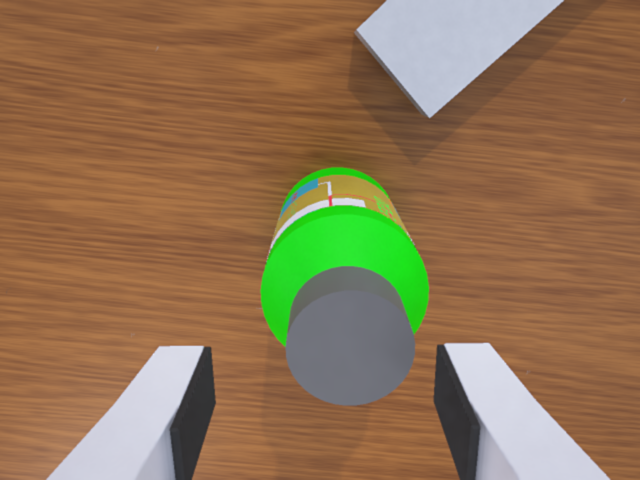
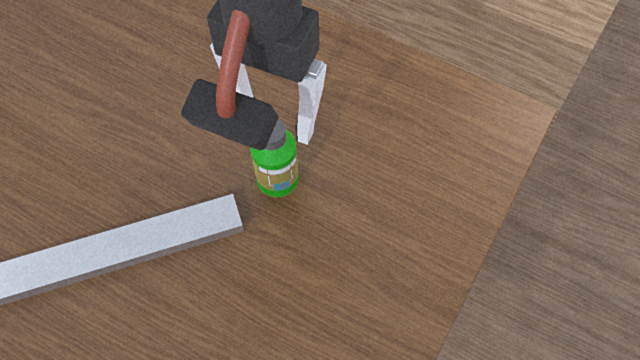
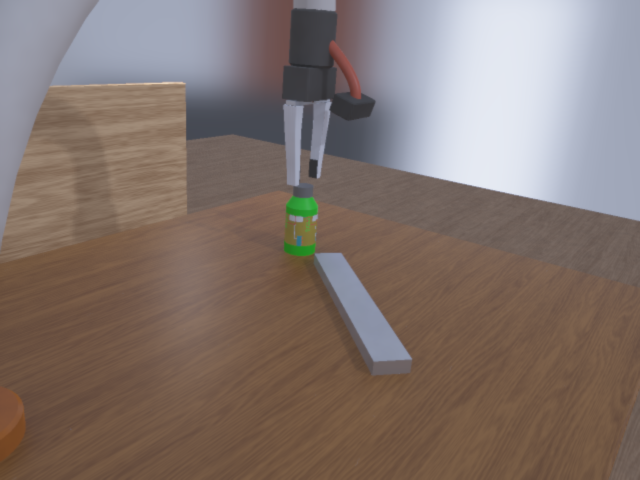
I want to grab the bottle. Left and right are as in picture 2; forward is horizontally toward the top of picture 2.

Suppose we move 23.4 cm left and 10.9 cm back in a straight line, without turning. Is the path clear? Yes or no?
Yes
